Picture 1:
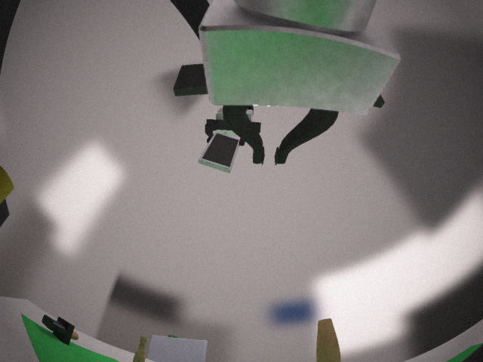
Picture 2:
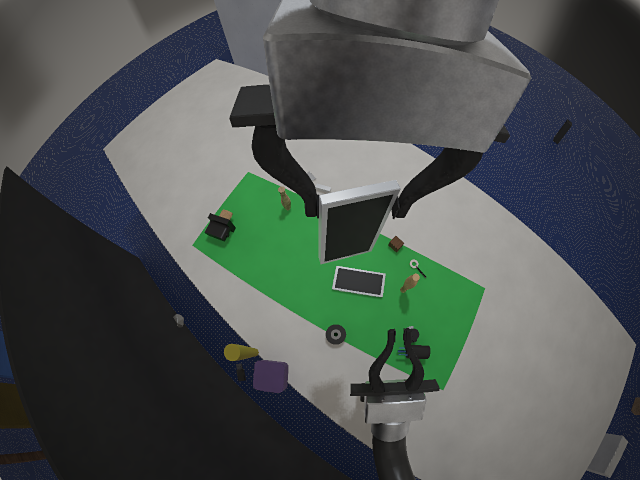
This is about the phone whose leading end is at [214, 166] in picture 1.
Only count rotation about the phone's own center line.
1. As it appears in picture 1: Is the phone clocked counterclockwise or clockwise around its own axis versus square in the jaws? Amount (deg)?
Clockwise, 15.0°
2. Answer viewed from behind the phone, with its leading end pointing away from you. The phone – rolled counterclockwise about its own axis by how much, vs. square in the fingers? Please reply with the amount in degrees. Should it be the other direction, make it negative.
+15.0
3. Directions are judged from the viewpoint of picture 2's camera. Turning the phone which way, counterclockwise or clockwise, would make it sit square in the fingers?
Clockwise
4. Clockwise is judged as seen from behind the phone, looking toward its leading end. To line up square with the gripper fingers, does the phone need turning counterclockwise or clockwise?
Clockwise
